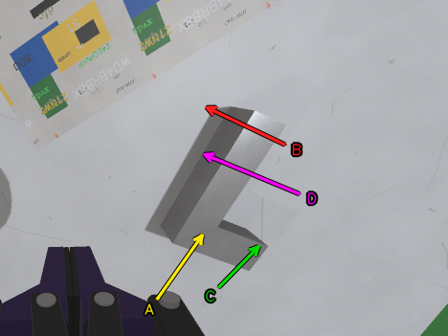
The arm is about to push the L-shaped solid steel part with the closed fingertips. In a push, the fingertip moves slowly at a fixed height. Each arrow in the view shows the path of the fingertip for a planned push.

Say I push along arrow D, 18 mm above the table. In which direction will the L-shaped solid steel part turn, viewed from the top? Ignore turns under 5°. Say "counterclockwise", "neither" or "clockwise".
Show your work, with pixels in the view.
The push goes from (298, 193) to (204, 154).
In the view, it goes mostly left.
The center of mass is at (217, 201).
The push's line passes above the center of mass.
Pushing left, above the center of mass, turns it counterclockwise.
Answer: counterclockwise
